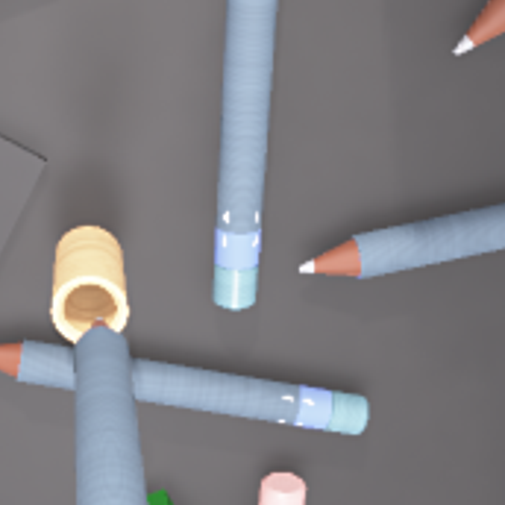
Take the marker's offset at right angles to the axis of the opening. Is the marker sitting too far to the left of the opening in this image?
No

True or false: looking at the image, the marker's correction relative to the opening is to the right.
False

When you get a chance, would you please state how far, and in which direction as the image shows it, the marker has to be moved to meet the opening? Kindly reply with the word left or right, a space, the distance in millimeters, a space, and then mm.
left 2.7 mm

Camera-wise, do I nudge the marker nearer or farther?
farther

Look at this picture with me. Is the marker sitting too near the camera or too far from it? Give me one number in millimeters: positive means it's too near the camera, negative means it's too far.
+4.5 mm
